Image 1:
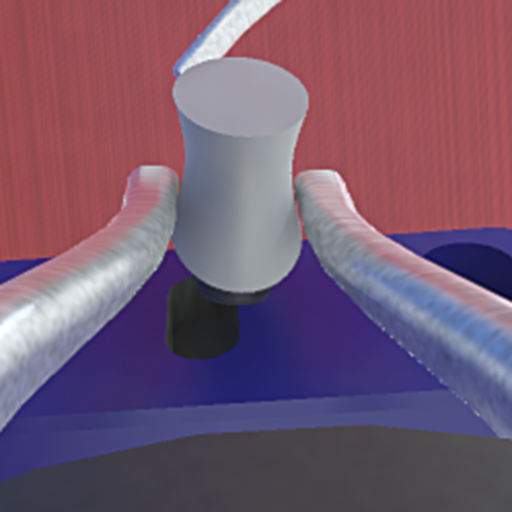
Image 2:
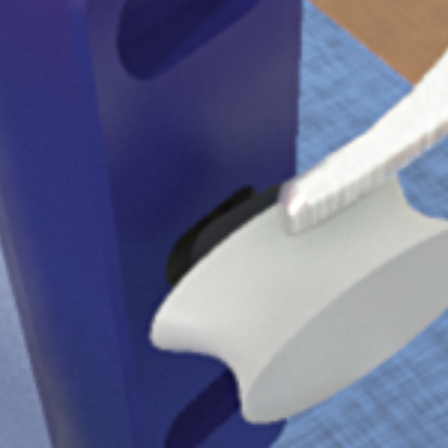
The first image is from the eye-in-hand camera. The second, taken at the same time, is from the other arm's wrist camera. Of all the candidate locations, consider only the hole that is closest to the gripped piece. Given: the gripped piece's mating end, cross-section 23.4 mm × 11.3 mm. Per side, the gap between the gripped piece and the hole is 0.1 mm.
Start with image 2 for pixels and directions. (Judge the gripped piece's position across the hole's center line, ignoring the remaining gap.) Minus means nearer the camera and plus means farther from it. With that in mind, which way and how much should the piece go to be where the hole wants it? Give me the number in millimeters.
+4.2 mm
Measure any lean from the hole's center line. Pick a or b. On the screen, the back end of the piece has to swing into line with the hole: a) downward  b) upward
b
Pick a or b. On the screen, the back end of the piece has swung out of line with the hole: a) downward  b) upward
a
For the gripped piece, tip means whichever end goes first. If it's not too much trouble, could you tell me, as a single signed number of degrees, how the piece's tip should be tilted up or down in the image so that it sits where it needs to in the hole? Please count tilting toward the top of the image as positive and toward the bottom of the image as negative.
-3°
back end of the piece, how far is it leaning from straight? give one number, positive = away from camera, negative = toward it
-10°
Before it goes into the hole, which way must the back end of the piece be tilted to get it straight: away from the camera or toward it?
The back end must be tilted 10° away from the camera.
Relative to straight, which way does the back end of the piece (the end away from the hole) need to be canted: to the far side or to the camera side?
Far side
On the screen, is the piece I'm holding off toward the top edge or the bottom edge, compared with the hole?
top
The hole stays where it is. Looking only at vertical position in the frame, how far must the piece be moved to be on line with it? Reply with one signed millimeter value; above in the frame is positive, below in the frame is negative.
-3.4 mm
